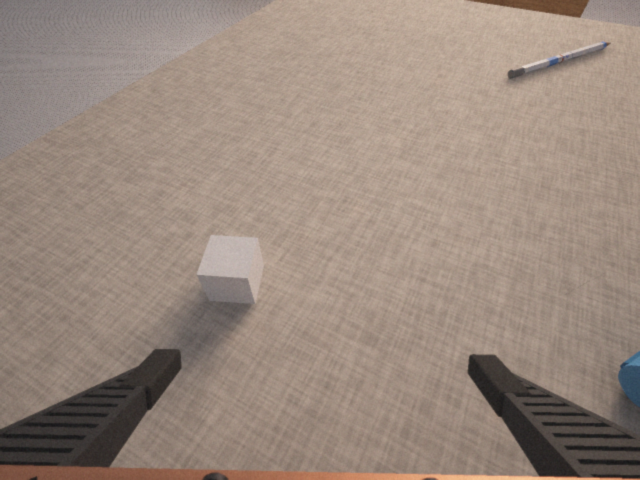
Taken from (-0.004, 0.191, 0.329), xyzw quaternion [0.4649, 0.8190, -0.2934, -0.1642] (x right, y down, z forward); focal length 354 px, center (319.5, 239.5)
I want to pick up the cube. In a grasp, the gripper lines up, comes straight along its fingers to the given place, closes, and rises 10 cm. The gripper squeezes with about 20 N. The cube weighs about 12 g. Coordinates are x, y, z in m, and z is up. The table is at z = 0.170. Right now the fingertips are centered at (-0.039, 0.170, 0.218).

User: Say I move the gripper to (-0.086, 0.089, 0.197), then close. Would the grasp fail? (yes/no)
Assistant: yes
